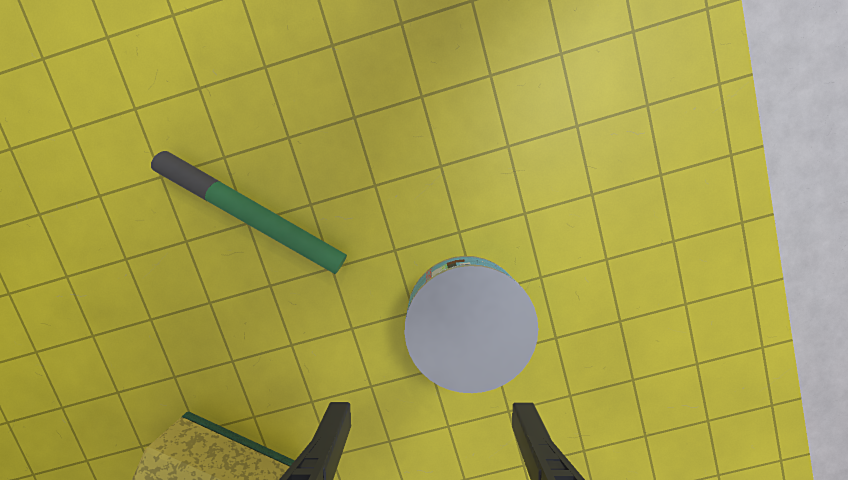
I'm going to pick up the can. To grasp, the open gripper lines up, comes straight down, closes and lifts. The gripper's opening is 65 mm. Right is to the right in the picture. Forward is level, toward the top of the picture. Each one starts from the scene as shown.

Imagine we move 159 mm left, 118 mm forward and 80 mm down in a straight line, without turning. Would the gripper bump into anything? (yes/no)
no

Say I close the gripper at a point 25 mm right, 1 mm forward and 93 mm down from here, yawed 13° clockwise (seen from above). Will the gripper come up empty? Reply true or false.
true

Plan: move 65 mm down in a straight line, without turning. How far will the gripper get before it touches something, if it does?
All the way

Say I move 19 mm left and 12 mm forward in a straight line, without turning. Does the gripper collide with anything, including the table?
No
